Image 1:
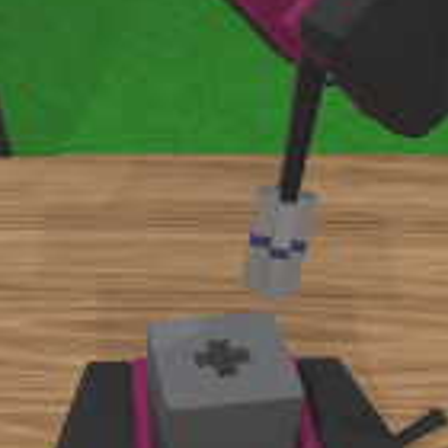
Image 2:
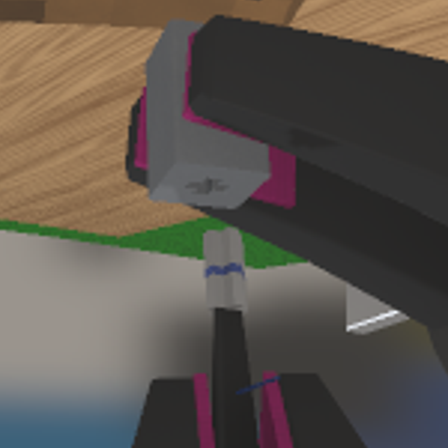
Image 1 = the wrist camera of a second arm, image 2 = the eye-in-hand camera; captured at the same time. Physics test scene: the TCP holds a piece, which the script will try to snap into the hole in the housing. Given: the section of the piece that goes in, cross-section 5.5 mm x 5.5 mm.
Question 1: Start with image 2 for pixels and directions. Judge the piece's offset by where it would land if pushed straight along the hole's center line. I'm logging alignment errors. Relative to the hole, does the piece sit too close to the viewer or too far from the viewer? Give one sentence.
It sits too close to the viewer.
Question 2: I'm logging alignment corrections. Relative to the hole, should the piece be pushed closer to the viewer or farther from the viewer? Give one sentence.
It should be pushed farther from the viewer.
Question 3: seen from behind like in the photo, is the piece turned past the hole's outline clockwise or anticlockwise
clockwise
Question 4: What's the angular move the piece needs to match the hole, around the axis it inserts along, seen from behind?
14 degrees counterclockwise
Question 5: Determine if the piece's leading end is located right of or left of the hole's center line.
Right
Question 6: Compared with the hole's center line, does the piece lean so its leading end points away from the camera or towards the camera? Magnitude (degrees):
Away, 5 deg
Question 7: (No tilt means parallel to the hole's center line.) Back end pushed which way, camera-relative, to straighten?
Away from the camera.
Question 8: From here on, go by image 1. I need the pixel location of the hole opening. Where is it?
x=223, y=357
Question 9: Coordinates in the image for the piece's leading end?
x=268, y=288
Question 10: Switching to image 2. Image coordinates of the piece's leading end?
x=222, y=235
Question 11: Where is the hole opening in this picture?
x=207, y=187
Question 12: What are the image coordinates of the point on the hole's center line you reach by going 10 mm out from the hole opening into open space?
x=210, y=251
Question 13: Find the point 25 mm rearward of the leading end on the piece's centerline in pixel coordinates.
x=233, y=410
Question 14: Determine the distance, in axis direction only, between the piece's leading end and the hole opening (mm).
8.9 mm
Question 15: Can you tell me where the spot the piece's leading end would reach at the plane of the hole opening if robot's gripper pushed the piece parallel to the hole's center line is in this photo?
x=219, y=176
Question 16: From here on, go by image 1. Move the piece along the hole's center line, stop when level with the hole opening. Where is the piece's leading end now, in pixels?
x=261, y=355
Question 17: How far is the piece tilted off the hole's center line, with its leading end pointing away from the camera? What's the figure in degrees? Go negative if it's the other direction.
-2
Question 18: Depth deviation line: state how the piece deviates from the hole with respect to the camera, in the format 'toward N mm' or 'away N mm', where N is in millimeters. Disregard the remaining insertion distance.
away 0.9 mm
